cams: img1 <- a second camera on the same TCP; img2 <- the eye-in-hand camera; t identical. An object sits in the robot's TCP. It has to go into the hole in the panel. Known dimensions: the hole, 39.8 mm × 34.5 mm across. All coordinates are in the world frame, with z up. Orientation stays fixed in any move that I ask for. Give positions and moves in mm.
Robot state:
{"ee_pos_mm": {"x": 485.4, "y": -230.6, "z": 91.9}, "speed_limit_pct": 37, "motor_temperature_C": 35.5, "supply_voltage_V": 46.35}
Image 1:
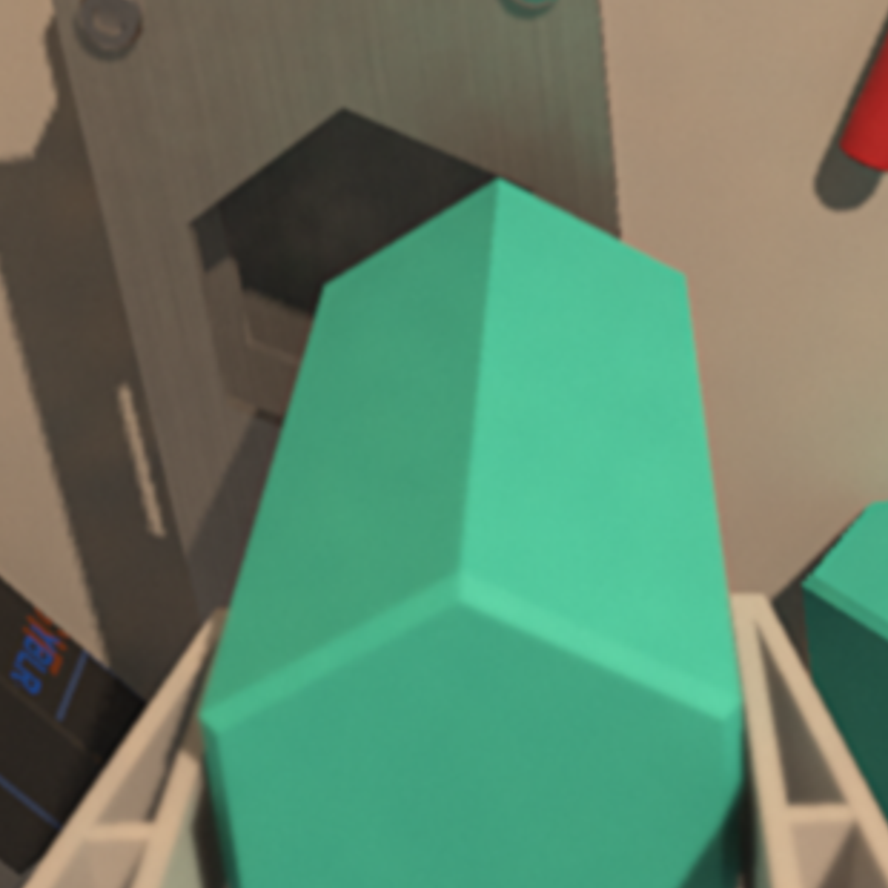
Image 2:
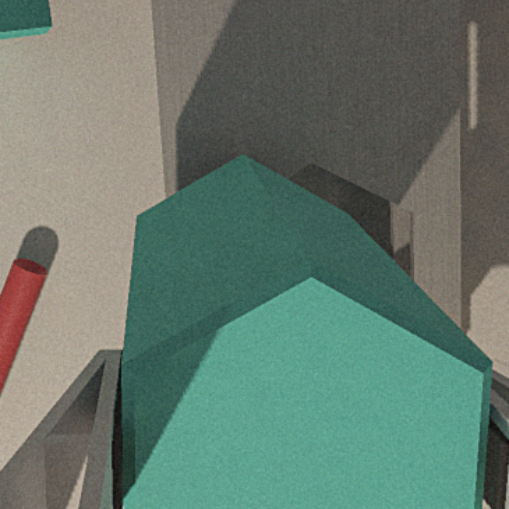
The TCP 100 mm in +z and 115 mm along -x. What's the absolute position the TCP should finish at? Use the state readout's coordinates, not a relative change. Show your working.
Now at {"x": 485.4, "y": -230.6, "z": 91.9}
Move by {"x": -115.0, "y": 0.0, "z": 100.0}
x: 485.4 - 115.0 = 370.4
y: -230.6 + 0.0 = -230.6
z: 91.9 + 100.0 = 191.9
=> {"x": 370.4, "y": -230.6, "z": 191.9}
